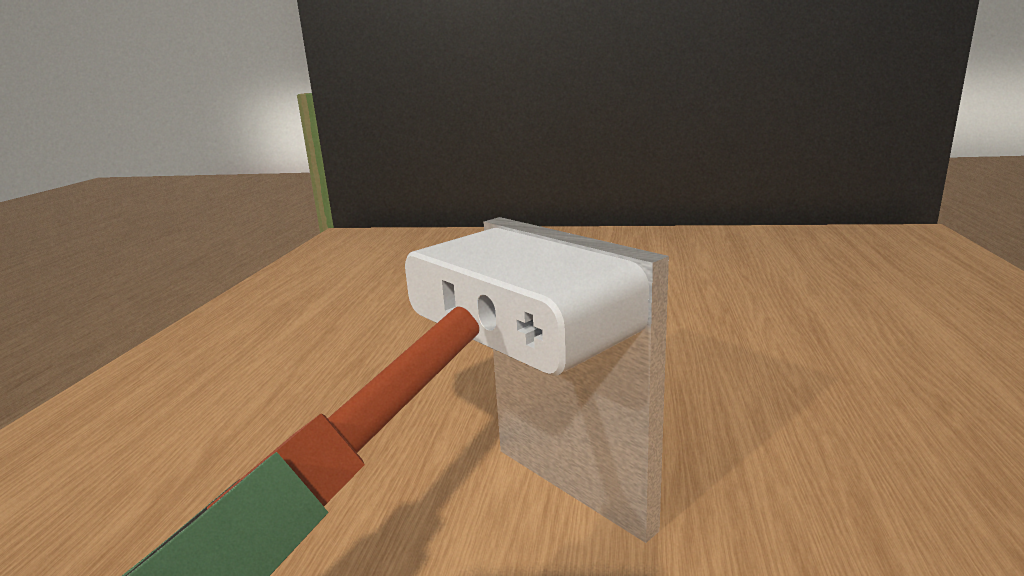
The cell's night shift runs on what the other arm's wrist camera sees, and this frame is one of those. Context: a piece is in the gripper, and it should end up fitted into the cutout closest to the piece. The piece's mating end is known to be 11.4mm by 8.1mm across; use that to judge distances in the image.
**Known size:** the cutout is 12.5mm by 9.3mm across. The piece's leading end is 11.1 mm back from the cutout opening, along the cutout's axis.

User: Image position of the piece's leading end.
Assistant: [465, 321]

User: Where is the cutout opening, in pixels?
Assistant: [486, 312]

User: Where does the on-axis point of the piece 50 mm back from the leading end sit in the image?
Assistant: [363, 416]

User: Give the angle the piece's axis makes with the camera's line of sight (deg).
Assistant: 45.6 degrees

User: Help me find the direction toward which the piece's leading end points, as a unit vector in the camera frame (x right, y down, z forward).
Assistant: [0.46, -0.44, 0.77]

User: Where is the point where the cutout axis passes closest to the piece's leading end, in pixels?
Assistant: [460, 323]

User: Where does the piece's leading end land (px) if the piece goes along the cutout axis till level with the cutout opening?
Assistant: [491, 311]

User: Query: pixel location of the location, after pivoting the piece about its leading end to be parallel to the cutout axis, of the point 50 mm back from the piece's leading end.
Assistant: [320, 379]

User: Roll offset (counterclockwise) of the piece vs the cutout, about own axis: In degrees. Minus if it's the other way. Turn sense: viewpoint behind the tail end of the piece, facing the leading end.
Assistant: 37.0

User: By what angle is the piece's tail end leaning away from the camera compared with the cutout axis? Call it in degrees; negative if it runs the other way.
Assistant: -13.7

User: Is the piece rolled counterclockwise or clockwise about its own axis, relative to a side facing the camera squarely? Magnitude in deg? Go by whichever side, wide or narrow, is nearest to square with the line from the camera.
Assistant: clockwise, 5.0 degrees

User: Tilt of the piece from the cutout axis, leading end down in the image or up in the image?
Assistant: up

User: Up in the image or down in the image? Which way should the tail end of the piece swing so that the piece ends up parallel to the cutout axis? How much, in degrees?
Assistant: up, 14.9 degrees

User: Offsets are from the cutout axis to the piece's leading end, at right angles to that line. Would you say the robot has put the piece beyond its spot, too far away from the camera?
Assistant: No

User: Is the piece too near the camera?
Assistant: Yes

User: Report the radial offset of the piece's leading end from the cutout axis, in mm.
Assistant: 3.2 mm

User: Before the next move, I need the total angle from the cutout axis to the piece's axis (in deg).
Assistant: 20.2 degrees
